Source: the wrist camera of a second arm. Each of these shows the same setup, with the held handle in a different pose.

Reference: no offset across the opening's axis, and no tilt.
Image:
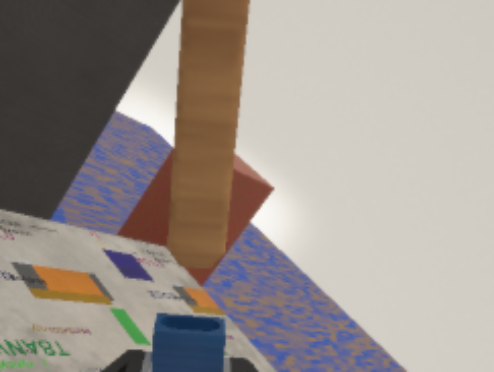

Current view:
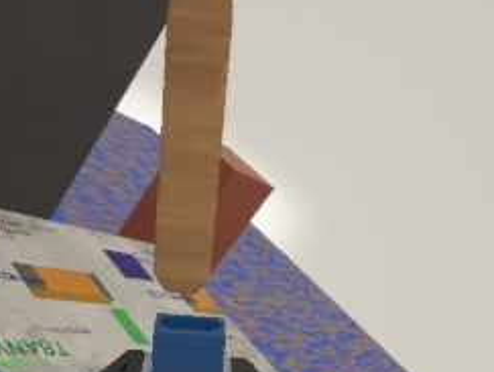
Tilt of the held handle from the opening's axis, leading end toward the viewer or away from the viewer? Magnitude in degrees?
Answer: 0 degrees

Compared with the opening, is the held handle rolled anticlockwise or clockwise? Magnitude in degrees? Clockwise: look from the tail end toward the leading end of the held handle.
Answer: 5 degrees clockwise
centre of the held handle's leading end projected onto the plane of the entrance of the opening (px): (178, 322)
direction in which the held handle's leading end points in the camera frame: [-0.08, 0.93, 0.36]

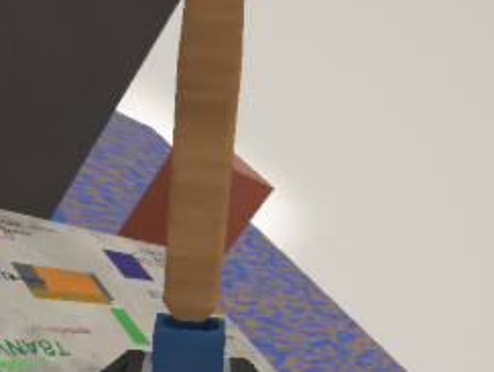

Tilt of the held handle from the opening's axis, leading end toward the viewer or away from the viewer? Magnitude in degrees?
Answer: 0 degrees

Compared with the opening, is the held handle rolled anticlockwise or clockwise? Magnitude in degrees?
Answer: 0 degrees
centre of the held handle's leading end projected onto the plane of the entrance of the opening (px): (189, 323)
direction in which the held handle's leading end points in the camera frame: [-0.08, 0.93, 0.36]

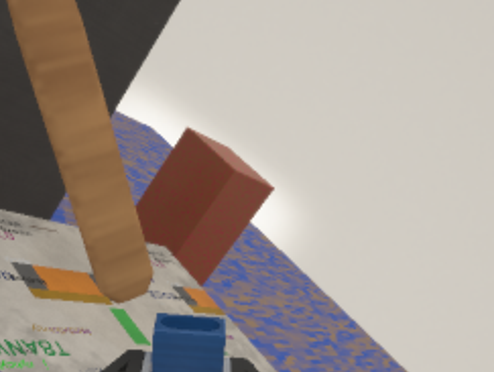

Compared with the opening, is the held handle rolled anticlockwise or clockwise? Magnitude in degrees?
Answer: 30 degrees anticlockwise
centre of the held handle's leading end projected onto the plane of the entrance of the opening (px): (130, 326)
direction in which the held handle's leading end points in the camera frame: [0.23, 0.90, 0.36]

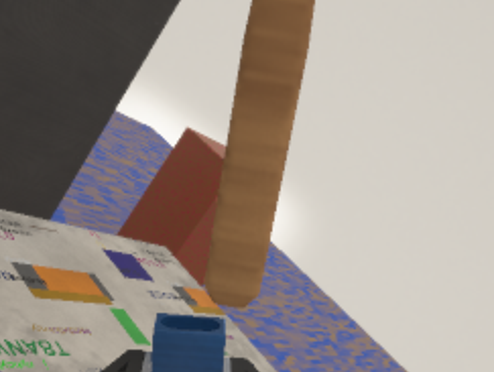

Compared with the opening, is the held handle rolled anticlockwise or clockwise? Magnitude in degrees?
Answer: 5 degrees clockwise
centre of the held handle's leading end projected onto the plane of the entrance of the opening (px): (226, 326)
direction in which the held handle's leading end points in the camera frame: [-0.15, 0.92, 0.36]

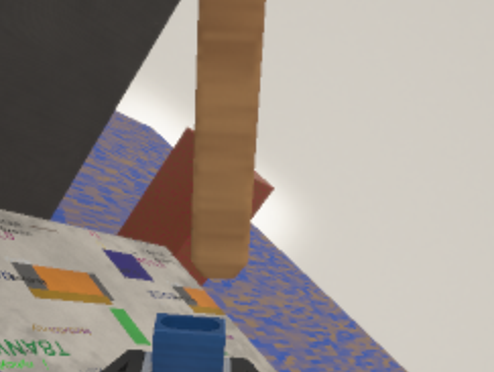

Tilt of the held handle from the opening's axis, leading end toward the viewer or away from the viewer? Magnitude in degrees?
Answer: 0 degrees

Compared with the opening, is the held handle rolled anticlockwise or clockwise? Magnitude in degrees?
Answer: 3 degrees clockwise
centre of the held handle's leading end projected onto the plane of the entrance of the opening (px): (213, 326)
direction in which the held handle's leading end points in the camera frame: [-0.04, 0.93, 0.37]

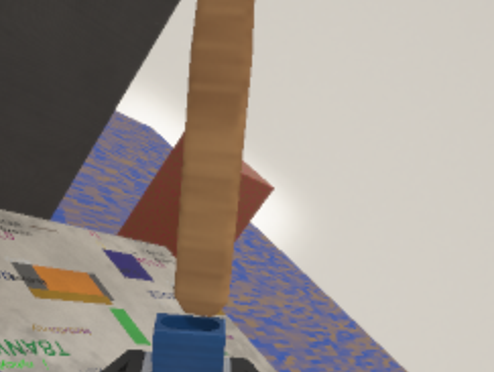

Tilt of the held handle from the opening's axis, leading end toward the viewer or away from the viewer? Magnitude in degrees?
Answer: 4 degrees toward

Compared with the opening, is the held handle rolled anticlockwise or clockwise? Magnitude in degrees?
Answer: 13 degrees clockwise
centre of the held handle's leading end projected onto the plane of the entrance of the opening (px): (198, 323)
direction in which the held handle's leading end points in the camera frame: [-0.08, 0.95, 0.30]
